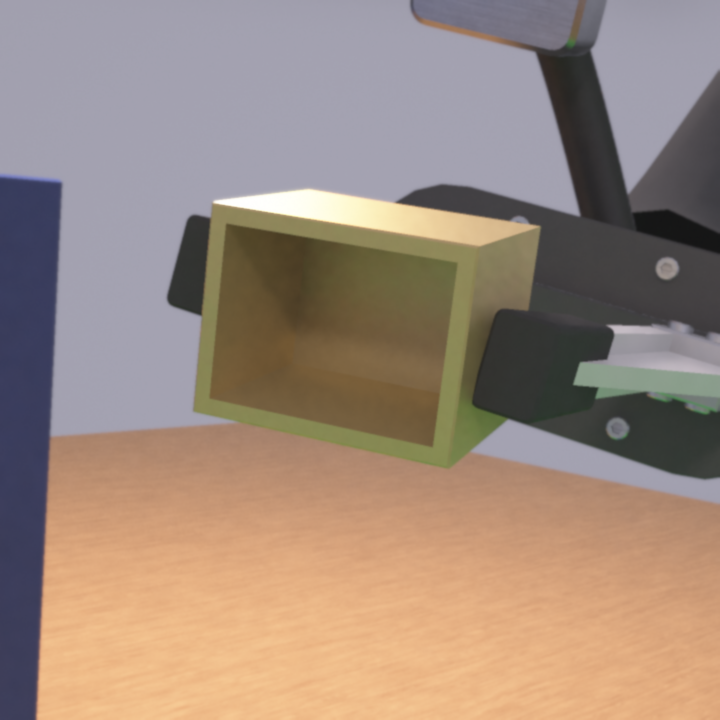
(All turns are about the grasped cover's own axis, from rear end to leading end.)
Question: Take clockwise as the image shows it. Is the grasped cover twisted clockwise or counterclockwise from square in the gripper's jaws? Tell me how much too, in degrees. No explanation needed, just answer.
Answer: Counterclockwise, 6°
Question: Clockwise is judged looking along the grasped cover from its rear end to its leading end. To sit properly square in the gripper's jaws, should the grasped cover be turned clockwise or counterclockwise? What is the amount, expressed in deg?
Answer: Counterclockwise, 6°
